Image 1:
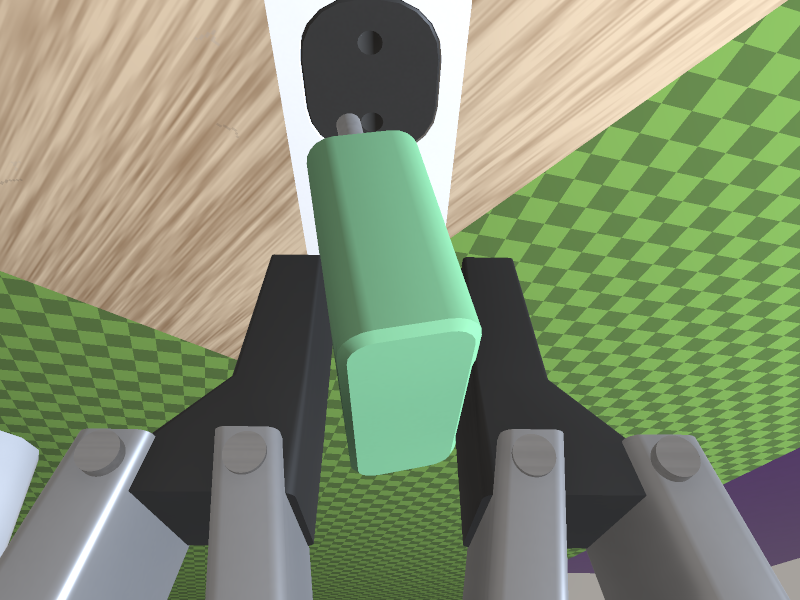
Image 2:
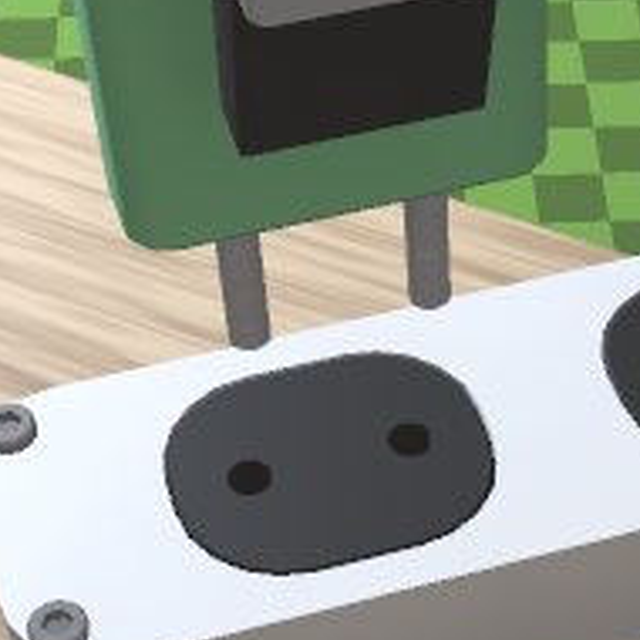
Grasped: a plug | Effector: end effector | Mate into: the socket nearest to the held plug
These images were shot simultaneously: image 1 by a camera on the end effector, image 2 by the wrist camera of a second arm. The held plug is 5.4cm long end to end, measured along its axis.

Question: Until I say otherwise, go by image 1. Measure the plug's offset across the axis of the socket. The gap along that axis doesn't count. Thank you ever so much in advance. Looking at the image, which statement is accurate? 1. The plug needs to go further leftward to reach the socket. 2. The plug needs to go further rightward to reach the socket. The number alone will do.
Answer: 2
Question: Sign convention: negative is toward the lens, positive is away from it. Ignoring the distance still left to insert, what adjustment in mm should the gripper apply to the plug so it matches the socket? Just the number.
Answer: -0.9
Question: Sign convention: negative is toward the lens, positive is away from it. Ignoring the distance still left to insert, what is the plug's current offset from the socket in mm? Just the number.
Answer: 0.9
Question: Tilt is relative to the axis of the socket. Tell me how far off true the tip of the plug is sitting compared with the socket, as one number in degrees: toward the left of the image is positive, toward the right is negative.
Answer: 9°
